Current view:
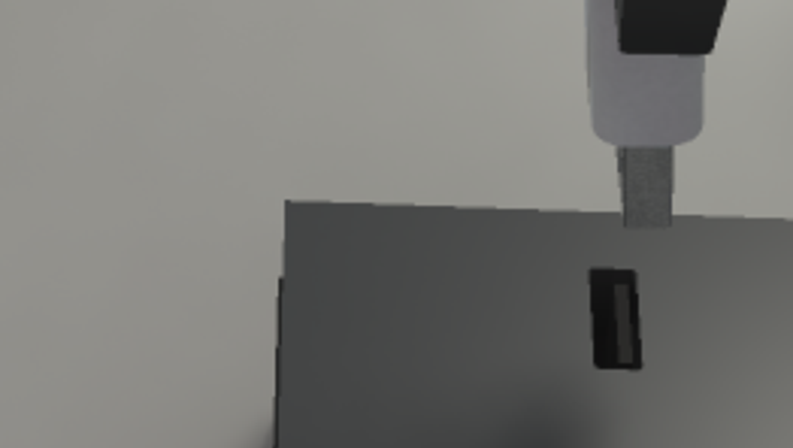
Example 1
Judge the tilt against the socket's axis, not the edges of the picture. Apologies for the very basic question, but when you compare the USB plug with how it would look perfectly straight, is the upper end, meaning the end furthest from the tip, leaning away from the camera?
Yes
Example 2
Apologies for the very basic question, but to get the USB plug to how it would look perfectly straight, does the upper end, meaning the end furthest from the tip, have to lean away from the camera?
No
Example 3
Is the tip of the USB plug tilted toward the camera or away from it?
toward
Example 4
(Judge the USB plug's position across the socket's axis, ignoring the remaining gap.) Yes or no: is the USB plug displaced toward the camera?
Yes
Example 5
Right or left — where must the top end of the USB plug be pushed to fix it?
It must be pushed to the right.
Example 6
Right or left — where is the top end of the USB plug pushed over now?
It is pushed over to the left.
